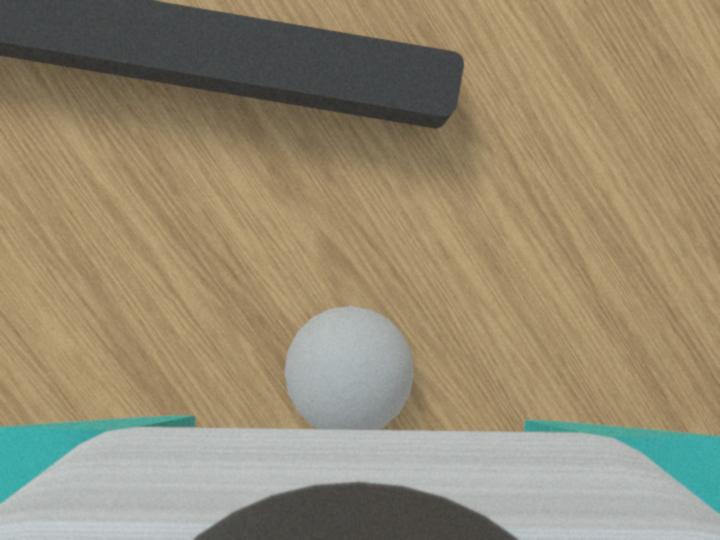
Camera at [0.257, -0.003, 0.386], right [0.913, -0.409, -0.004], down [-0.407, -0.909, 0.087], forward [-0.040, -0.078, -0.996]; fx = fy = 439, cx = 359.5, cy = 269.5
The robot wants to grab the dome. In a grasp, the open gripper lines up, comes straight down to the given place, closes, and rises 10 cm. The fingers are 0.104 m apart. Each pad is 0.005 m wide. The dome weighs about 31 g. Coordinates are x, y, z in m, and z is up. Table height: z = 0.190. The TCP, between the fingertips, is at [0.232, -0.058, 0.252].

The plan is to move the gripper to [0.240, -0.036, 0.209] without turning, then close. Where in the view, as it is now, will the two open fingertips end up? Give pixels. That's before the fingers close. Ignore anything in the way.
[229, 323] and [483, 326]

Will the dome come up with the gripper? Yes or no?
No
